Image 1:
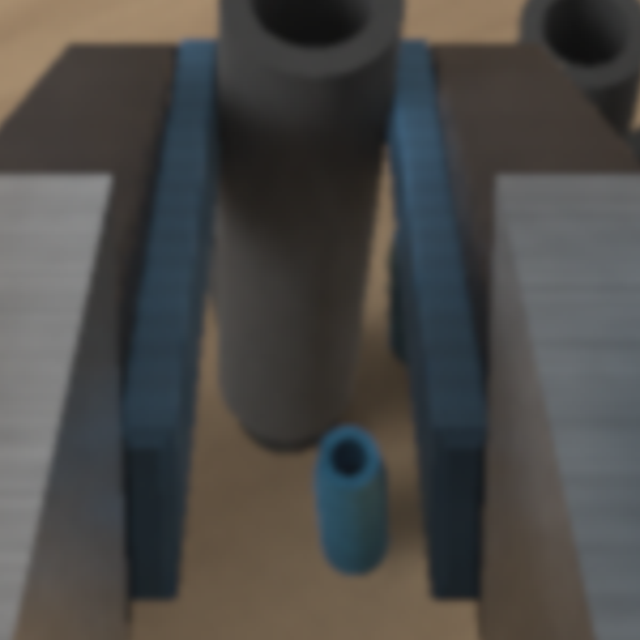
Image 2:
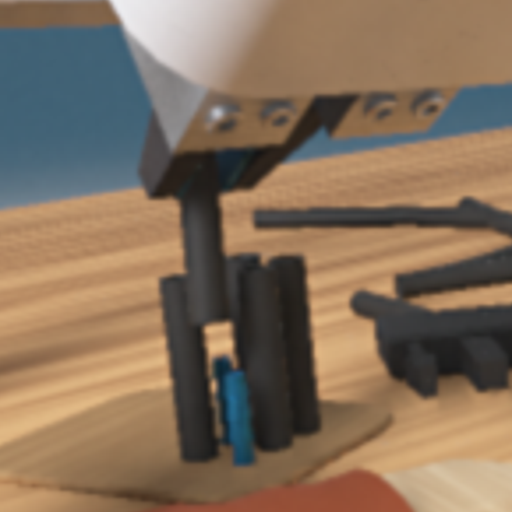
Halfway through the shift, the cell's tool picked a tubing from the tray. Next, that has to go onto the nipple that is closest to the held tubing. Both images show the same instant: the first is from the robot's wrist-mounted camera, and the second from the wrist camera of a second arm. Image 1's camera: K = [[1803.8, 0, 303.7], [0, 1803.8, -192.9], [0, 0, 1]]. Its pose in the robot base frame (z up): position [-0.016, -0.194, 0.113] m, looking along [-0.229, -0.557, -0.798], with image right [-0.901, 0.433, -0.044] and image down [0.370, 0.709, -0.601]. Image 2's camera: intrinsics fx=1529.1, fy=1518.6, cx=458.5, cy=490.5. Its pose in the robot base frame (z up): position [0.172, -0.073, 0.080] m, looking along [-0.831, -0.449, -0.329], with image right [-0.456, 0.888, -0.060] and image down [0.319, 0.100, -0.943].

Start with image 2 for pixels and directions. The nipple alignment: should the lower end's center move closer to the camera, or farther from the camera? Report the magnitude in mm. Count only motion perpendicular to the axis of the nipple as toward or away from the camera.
0 mm
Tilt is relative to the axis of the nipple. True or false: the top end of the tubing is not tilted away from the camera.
False
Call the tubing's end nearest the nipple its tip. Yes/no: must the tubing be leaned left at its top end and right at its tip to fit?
yes
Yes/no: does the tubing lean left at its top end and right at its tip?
no
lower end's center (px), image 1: (286, 375)
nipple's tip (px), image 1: (348, 457)
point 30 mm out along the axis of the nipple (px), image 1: (330, 213)
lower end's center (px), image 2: (209, 323)
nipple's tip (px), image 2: (234, 374)
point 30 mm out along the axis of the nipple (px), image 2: (213, 191)
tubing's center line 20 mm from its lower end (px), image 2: (199, 198)
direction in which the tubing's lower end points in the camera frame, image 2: [0.04, 0.97, 0.22]
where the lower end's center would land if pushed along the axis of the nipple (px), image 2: (216, 376)
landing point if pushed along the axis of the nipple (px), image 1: (295, 435)
